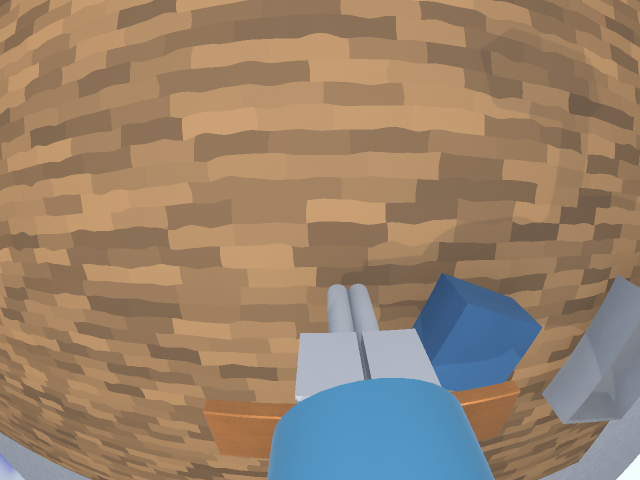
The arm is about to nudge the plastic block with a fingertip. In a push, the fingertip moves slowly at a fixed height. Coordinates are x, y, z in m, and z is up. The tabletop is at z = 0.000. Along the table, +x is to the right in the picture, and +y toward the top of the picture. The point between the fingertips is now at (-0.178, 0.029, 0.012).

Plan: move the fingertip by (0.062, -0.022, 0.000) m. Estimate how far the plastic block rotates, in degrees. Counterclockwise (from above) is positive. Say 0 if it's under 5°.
0
